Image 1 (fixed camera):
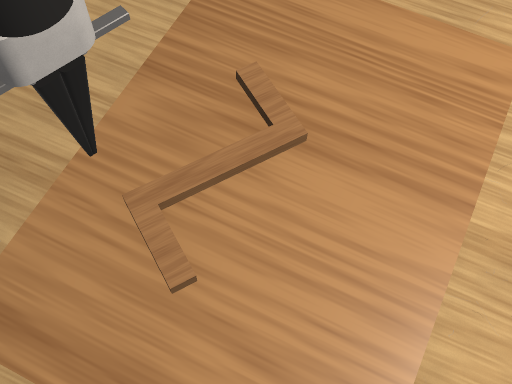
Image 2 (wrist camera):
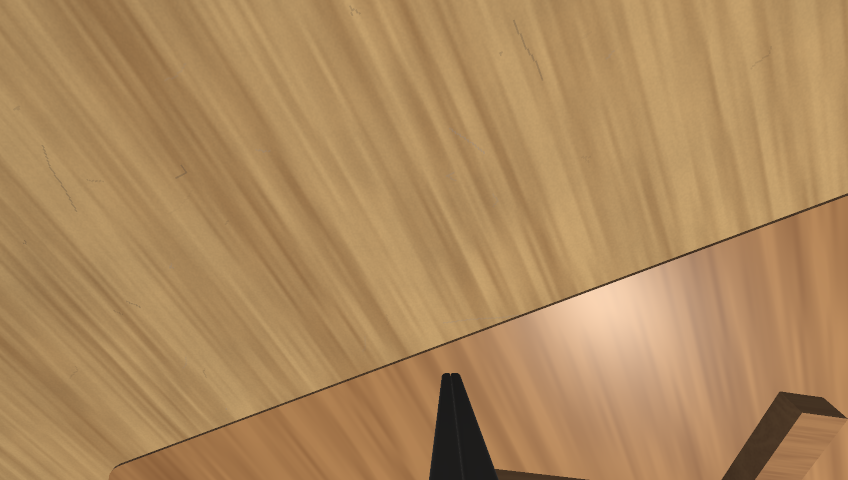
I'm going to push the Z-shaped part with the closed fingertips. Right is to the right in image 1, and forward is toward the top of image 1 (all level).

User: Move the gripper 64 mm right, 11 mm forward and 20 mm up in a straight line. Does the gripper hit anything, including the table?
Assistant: No.
